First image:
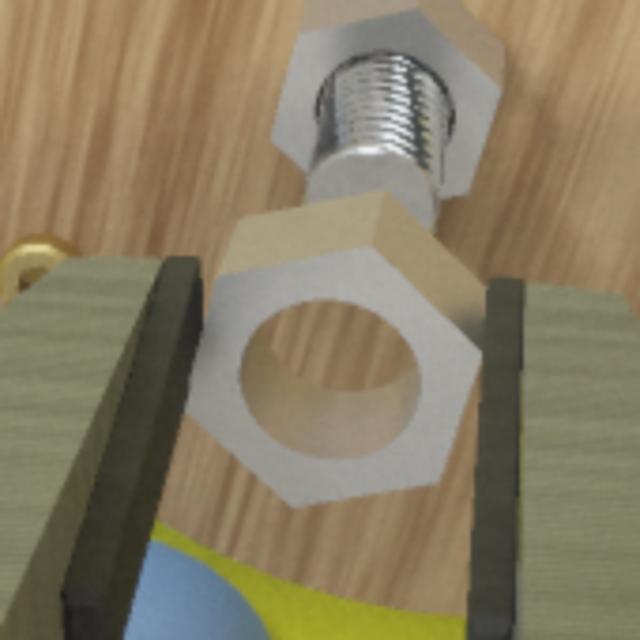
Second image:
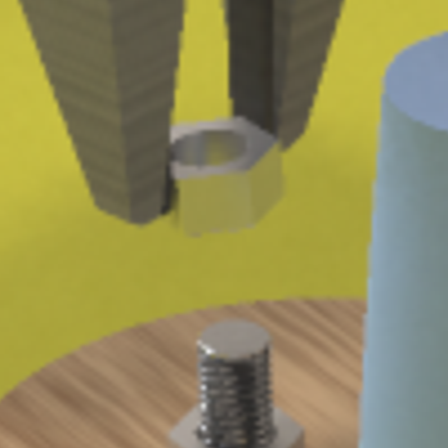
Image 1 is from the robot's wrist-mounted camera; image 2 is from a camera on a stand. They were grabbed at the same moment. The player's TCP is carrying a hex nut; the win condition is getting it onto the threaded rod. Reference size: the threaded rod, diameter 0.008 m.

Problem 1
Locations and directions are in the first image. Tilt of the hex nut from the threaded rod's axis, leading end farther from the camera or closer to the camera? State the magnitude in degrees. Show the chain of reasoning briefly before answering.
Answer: Leading end at [346, 316]
10 mm back along its center line: [321, 414]
If it were straight, that would be at [327, 431]
The difference has a component of 15.3 px closer to the camera
At about 17.74 px/mm, that's 15.3 / 17.74 = 0.9 mm
Its rear end leans asin(0.9 / 10) = 5° that way, so its leading end points farther from the camera
Answer: farther, 5 degrees
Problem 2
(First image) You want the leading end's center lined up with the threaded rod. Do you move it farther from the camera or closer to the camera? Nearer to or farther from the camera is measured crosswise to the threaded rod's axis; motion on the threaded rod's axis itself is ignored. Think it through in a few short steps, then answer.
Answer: The first image: leading end at [346, 316], threaded rod at [369, 209]
The second image: leading end at [215, 205], threaded rod at [234, 337]
Let g be the gap along the axis, d the offset away from the first image's camera, and s the offset to the right in the first image
s ≈ -0.3 mm
In the first image it looks 5.5 mm out along the axis: 0.49 g + 0.87 d = 5.5
In the second image it looks 13.8 mm out along the axis: 0.86 g - 0.39 d + 0.33 s = 13.8
Solving: g = 15.2 mm, d = -2.2 mm
Answer: farther
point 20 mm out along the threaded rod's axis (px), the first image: [338, 409]
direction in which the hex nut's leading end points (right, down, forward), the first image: [0.09, -0.47, 0.88]
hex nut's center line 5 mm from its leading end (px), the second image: [210, 163]
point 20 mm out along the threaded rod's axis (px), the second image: [231, 172]
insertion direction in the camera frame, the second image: [-0.02, 0.86, 0.51]
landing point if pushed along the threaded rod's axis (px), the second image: [218, 330]
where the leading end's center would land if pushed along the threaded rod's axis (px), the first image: [370, 172]
